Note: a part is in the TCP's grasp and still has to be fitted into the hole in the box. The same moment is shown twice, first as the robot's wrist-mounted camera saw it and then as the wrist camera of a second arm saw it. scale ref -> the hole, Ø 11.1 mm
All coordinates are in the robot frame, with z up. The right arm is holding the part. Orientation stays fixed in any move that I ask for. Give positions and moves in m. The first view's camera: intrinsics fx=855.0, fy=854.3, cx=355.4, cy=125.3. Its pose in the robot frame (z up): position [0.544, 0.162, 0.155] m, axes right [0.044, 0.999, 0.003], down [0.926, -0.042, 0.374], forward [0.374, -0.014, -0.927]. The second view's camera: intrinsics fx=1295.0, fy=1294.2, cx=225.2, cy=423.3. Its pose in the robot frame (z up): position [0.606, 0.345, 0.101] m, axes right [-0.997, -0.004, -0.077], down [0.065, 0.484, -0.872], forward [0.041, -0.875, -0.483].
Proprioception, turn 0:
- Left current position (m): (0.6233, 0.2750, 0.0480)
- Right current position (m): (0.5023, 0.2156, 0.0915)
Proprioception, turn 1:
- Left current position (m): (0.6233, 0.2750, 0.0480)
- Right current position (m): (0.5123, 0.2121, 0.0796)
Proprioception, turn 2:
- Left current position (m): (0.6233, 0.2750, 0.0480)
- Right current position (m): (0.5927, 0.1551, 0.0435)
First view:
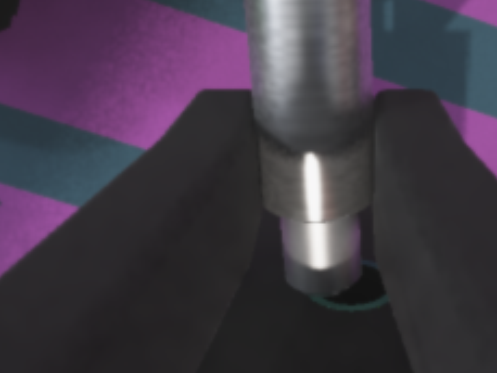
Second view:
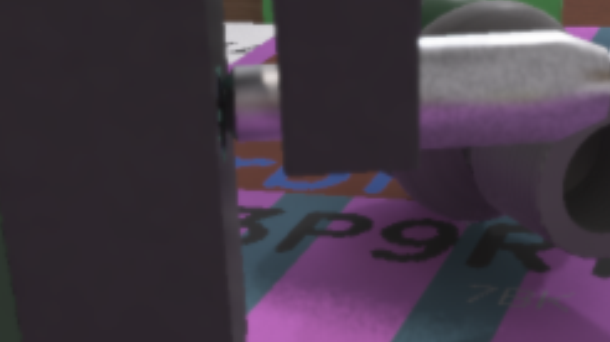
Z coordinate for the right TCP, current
0.0435 m
